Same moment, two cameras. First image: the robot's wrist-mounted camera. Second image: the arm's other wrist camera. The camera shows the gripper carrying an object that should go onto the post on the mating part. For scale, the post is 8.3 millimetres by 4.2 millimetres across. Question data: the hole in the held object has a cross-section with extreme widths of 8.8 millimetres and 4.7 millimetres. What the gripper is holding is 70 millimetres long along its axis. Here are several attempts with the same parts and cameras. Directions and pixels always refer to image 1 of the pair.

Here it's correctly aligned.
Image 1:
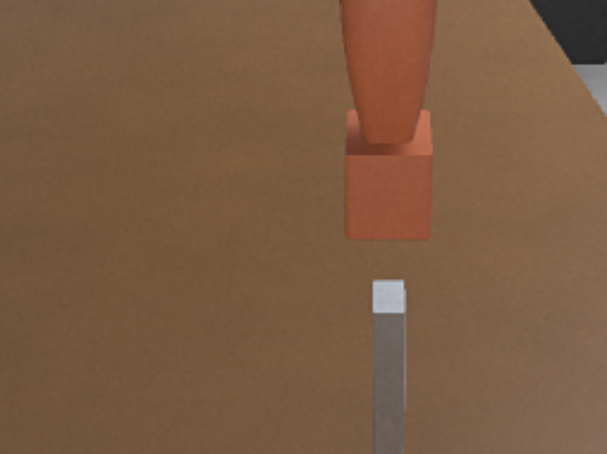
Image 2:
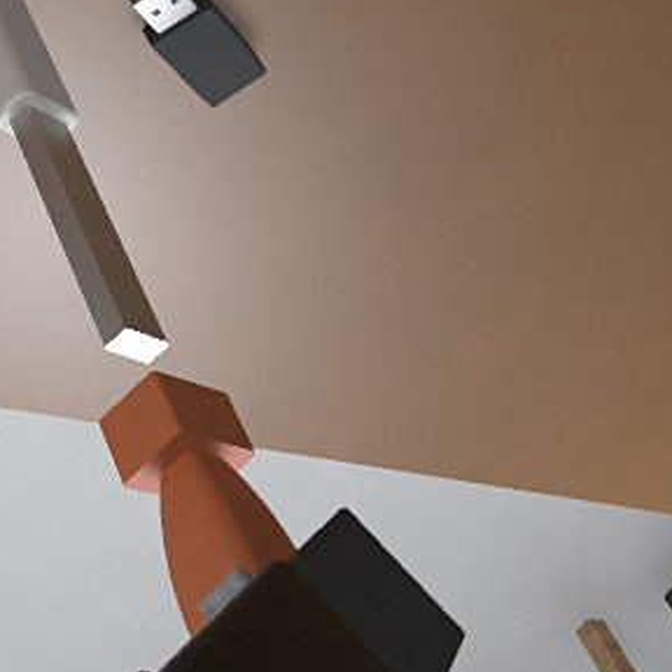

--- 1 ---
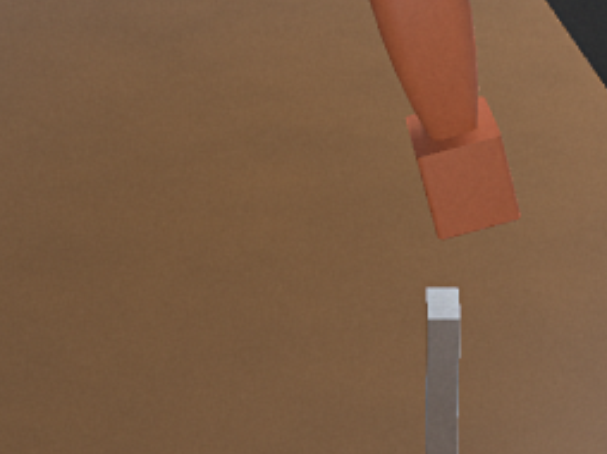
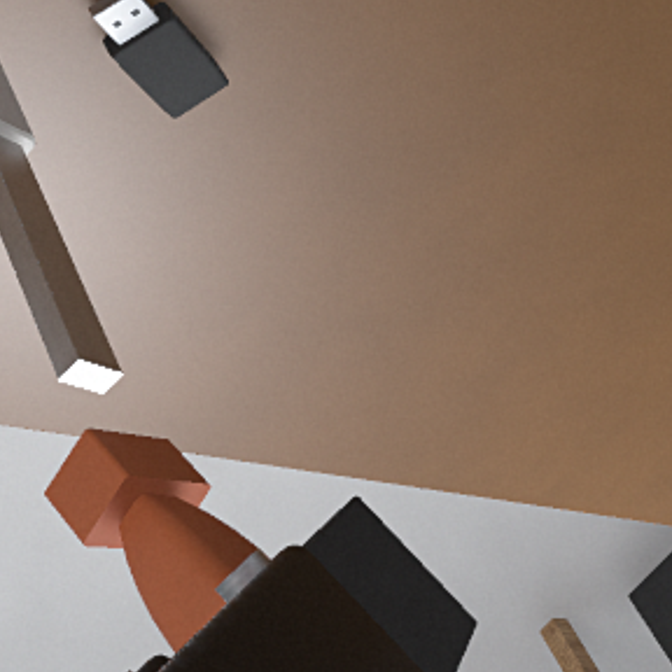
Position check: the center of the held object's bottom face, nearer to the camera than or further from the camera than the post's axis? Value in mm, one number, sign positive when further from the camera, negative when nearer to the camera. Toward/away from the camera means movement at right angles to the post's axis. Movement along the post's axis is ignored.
1

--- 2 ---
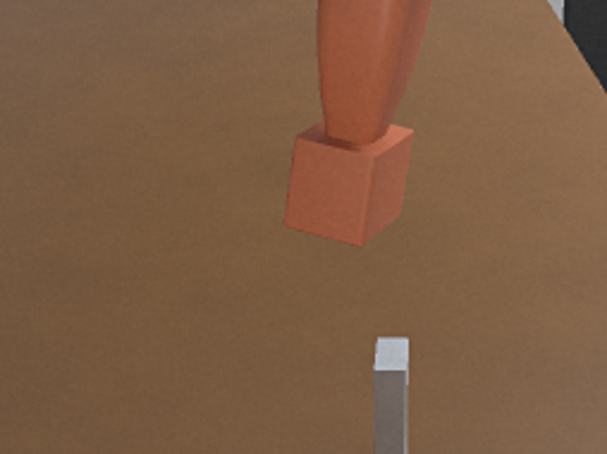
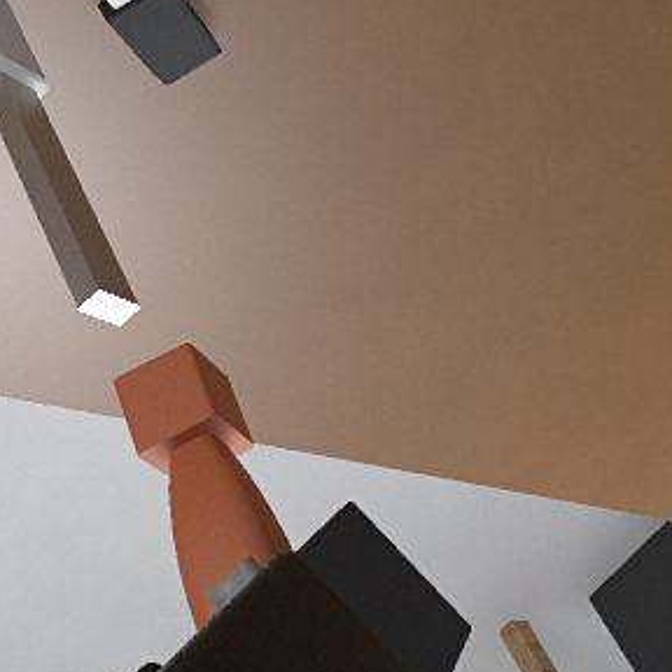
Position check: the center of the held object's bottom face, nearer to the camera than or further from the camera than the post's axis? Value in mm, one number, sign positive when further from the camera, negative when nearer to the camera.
-3

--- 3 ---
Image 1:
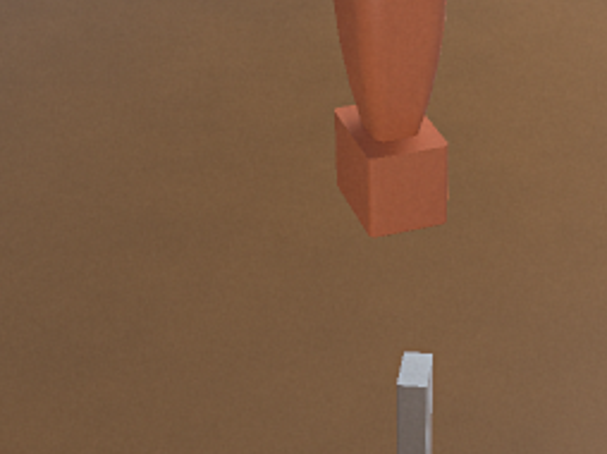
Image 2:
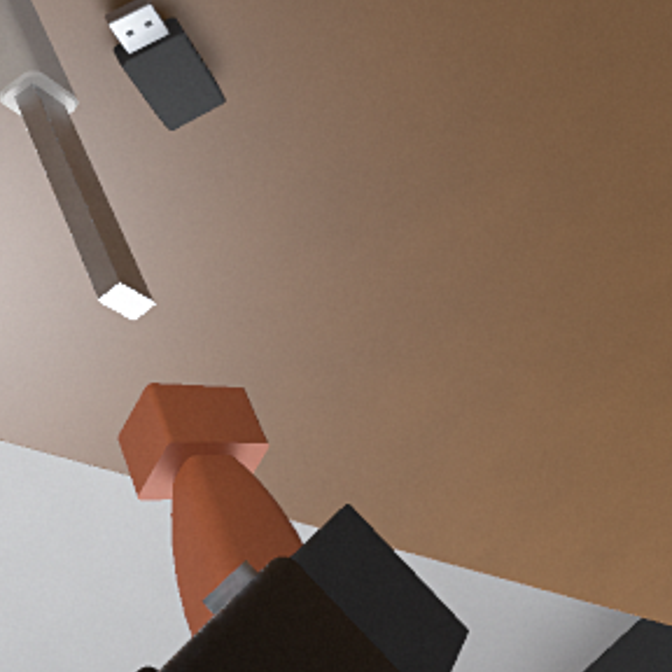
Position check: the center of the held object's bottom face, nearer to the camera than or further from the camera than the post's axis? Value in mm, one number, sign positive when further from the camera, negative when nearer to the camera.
-4
